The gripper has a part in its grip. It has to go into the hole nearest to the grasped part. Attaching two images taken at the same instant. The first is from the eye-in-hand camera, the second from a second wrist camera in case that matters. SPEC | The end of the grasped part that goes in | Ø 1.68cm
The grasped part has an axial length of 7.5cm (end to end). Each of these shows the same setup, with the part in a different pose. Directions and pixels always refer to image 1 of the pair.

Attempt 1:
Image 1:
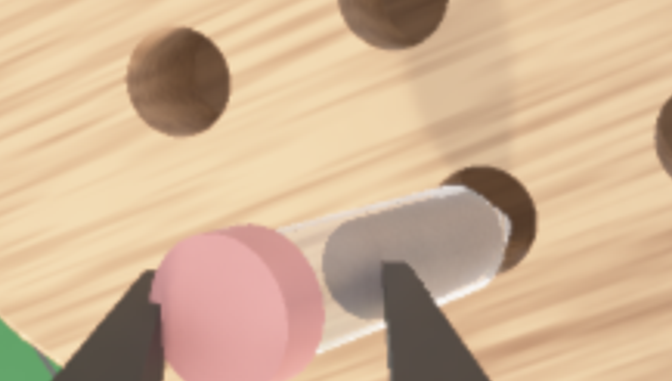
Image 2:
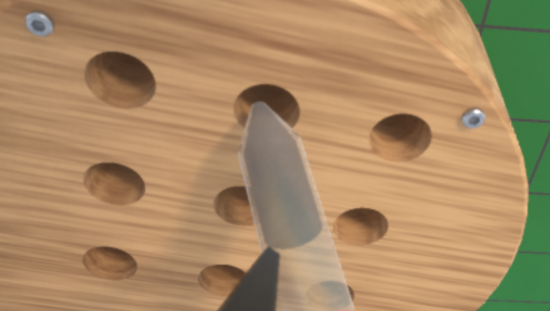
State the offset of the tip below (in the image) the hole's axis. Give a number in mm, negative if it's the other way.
0.4
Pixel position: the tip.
[498, 225]
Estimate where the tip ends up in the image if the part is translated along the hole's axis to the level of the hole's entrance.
[499, 224]

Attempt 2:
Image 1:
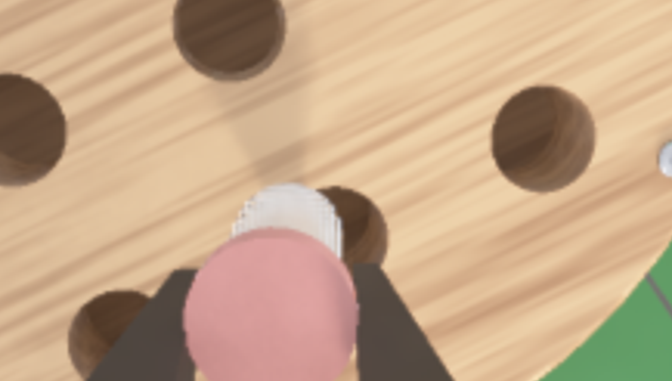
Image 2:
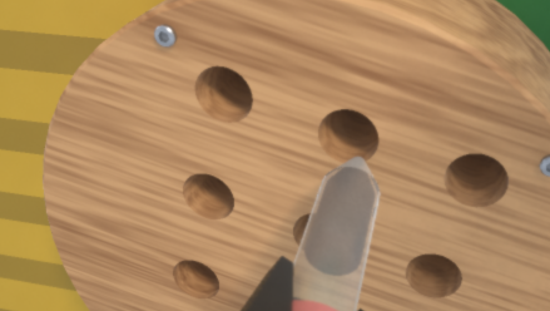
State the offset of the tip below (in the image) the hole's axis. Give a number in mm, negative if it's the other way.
-3.7
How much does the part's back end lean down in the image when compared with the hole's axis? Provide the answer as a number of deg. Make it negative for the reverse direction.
0
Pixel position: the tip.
[291, 221]
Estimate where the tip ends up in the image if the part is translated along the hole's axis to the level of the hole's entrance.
[291, 220]
